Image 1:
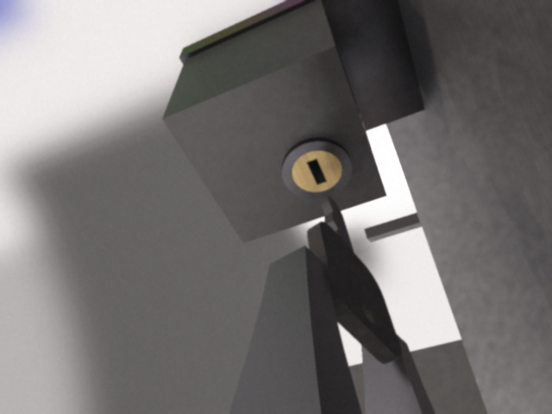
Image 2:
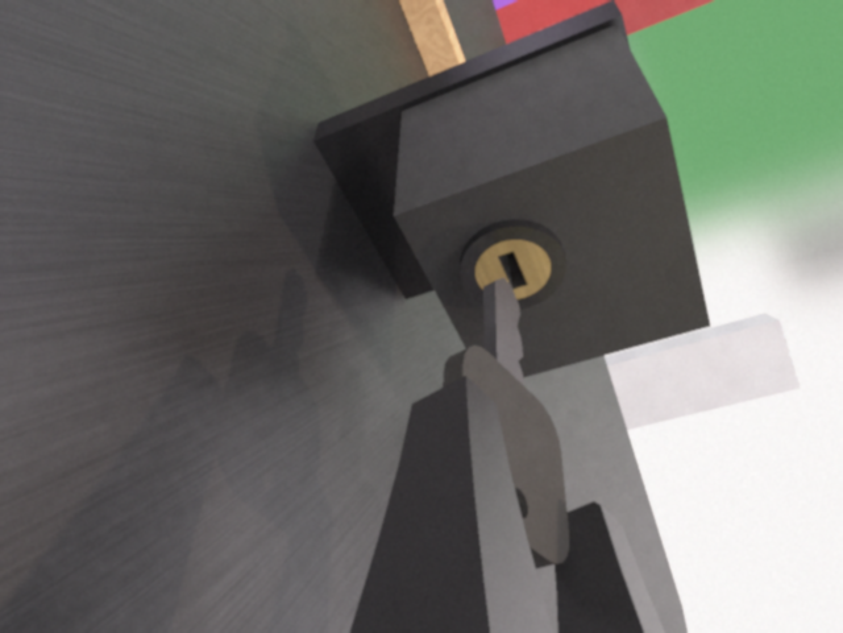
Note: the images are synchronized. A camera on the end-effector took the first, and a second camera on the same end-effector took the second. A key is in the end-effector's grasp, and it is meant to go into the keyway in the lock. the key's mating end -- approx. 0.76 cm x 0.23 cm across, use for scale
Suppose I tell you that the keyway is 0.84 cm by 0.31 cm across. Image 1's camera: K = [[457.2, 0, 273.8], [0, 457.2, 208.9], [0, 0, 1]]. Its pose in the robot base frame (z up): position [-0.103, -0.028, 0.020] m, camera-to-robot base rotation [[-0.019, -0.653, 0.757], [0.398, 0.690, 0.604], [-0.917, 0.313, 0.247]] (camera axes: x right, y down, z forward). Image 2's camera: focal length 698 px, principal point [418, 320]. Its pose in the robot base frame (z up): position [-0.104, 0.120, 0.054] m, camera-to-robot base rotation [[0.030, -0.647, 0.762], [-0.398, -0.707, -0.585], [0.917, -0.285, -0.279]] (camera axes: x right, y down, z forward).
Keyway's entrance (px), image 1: [316, 171]
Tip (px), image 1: [329, 201]
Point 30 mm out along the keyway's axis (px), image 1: [327, 247]
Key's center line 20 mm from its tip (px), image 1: [342, 248]
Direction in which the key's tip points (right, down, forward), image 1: [-0.05, -0.56, 0.83]
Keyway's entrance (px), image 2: [512, 270]
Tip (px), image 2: [501, 284]
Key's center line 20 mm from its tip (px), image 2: [504, 377]
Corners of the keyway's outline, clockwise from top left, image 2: [497, 256], [513, 250], [528, 284], [512, 289]
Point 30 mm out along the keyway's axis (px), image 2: [529, 394]
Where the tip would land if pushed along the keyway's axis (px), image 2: [498, 254]
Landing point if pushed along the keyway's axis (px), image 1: [326, 182]

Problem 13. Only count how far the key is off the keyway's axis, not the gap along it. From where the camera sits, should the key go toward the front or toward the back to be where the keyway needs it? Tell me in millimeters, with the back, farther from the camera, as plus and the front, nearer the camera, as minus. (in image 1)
-4 mm

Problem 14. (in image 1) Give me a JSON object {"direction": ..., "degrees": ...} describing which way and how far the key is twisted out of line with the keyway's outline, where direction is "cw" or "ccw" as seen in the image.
{"direction": "ccw", "degrees": 14.6}

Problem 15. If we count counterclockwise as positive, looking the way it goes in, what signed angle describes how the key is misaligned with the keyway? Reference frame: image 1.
14.6°

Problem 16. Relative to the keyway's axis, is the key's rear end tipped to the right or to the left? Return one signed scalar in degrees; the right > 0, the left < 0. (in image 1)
3.2

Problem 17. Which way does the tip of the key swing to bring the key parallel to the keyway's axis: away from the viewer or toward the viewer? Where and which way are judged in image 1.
Toward

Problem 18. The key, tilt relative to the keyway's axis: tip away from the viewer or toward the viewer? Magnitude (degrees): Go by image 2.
Toward, 4.7°
